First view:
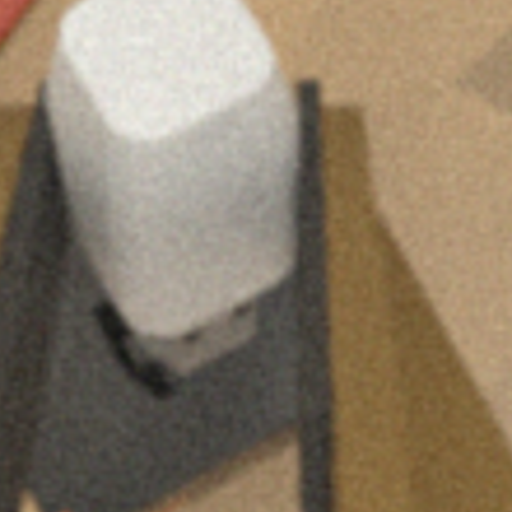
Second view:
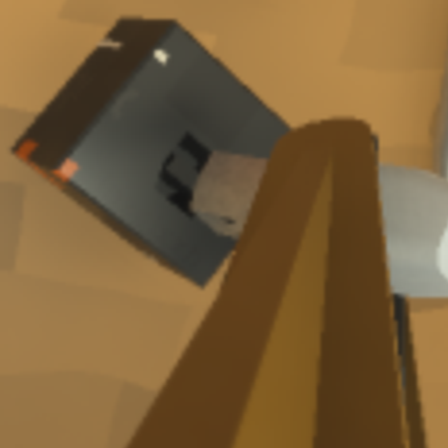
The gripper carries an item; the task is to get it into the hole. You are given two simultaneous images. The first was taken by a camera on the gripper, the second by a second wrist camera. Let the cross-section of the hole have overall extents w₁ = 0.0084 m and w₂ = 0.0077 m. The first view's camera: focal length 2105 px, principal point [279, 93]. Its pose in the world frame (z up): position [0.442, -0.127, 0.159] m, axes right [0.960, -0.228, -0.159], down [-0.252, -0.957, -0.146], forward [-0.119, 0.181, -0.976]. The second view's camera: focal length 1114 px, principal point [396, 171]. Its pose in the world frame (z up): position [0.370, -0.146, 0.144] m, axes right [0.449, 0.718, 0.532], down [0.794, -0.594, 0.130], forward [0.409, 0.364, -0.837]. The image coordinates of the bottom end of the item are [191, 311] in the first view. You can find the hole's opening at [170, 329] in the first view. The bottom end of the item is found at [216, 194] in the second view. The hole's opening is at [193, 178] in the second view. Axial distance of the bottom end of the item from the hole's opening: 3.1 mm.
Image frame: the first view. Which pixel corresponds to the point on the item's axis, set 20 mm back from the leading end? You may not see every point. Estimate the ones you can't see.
[179, 178]
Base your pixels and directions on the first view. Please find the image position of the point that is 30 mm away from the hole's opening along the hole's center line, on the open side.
[50, 308]
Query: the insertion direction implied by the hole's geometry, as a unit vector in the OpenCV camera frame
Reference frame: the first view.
[0.16, 0.15, 0.98]
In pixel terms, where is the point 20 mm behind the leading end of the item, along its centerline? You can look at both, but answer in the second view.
[348, 220]
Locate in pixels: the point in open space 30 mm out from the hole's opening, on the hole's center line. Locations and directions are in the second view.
[310, 220]
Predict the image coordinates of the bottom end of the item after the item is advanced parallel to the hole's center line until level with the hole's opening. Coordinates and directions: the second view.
[206, 190]
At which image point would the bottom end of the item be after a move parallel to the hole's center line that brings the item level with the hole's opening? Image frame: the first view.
[201, 313]
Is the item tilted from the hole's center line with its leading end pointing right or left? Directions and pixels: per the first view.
Left
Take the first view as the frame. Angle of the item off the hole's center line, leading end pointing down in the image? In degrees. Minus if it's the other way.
19.5
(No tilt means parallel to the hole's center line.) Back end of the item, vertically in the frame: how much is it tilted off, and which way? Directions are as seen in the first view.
19.5°, up
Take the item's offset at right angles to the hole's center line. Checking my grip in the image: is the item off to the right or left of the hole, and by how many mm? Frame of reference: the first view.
Right, 2.1 mm
